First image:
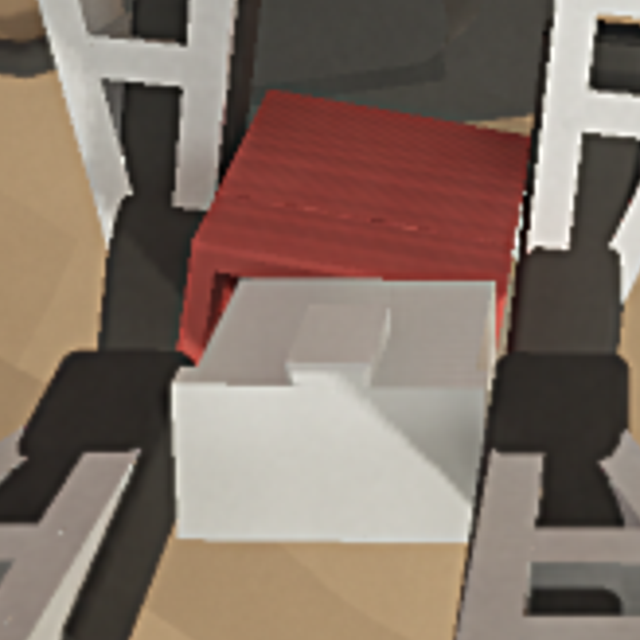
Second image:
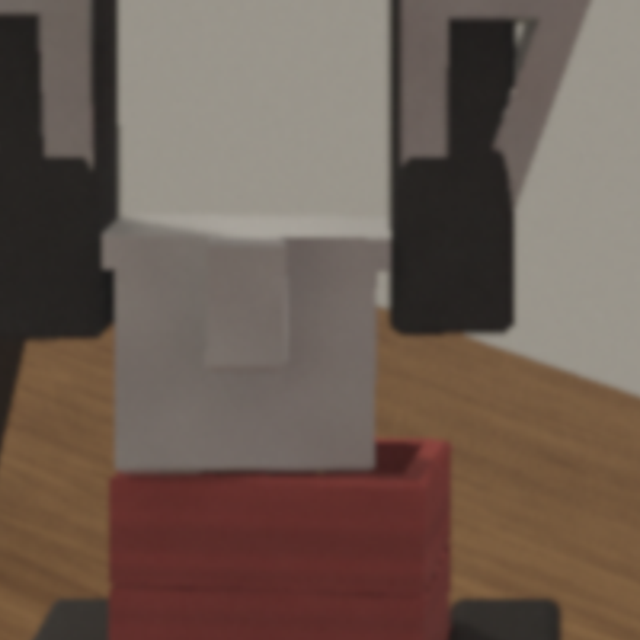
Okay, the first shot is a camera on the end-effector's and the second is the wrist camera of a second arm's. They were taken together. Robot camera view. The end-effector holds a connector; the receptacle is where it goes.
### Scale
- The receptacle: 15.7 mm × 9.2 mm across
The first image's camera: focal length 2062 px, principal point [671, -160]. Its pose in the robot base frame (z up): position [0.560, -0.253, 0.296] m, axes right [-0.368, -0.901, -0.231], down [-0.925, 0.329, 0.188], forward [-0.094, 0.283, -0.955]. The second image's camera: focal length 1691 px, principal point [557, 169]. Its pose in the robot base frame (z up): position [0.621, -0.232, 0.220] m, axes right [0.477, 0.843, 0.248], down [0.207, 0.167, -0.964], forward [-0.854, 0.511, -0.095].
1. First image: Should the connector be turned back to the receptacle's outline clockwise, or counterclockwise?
clockwise
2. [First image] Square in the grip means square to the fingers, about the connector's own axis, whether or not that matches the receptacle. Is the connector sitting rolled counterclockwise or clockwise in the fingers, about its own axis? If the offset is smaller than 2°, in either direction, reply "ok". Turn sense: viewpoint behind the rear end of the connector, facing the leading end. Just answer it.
ok
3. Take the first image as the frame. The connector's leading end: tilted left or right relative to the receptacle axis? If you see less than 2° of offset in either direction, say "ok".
ok
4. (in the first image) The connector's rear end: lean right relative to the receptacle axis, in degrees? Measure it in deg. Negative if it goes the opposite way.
-1
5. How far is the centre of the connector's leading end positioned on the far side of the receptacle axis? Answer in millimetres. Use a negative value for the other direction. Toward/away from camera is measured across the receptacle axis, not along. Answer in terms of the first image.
-2.1
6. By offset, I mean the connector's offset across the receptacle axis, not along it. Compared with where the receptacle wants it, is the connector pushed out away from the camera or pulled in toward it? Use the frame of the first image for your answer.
Pulled in
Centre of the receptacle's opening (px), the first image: [334, 362]
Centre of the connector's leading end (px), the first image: [370, 343]
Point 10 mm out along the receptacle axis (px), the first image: [305, 454]
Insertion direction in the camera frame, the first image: [0.00, -0.27, 0.96]
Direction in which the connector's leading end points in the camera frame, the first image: [0.01, -0.22, 0.98]
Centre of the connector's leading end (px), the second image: [250, 452]
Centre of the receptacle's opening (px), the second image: [289, 454]
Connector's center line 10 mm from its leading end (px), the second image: [252, 292]
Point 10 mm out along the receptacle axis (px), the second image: [290, 295]
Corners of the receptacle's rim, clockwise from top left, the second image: [143, 467], [186, 436], [424, 442], [402, 475]
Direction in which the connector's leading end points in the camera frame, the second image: [-0.03, 0.99, 0.10]
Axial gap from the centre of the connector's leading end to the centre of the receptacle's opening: 0.5 mm
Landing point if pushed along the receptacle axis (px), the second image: [250, 460]
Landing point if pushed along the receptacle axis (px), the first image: [371, 339]
